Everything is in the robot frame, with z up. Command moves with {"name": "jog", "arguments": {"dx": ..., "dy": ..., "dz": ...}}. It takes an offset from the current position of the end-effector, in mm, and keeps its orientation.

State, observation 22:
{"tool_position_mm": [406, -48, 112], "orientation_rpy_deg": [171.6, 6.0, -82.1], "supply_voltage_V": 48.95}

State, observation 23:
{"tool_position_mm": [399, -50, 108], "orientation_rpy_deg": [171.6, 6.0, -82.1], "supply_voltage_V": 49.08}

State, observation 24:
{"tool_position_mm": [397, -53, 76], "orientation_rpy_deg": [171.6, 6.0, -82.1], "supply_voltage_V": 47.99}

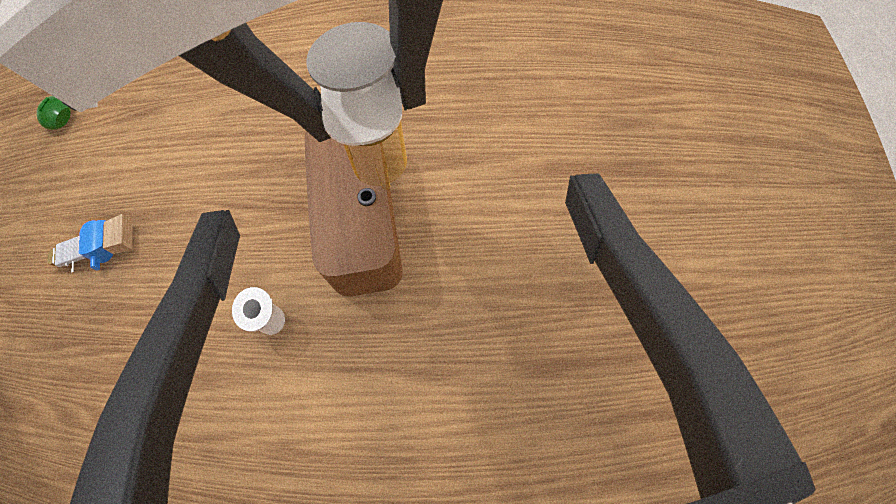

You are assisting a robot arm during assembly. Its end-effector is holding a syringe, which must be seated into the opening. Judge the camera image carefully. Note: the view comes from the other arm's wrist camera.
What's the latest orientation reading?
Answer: [171.6, 6.0, -82.1]
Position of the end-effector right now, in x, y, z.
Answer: [397, -53, 76]
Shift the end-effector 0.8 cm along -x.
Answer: {"name": "jog", "arguments": {"dx": -8, "dy": 0, "dz": 0}}
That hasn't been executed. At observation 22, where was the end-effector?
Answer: [406, -48, 112]
